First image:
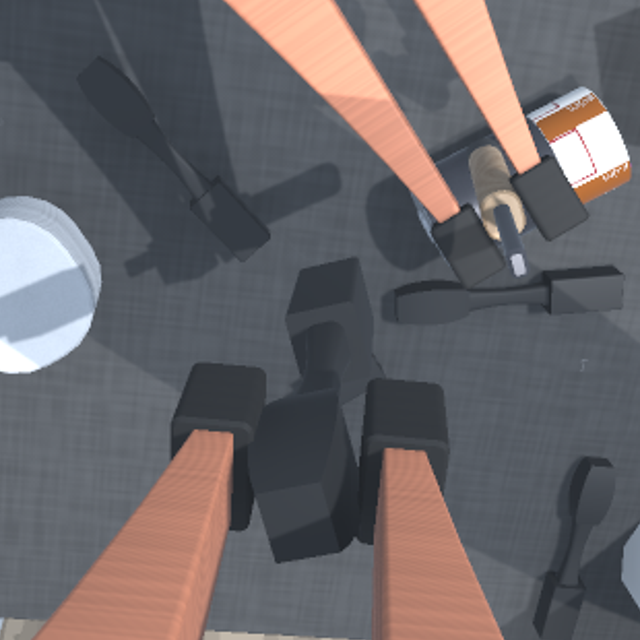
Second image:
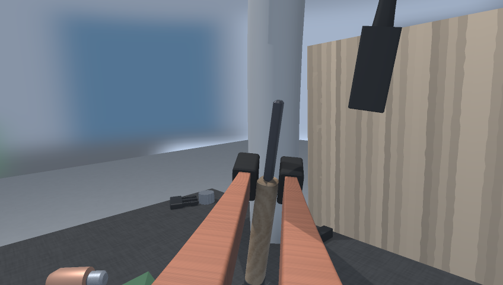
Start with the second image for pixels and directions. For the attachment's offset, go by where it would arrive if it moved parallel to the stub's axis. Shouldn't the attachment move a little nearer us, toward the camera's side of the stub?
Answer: No
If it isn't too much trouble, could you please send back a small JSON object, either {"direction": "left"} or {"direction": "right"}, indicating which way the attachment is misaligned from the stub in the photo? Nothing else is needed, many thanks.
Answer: {"direction": "right"}
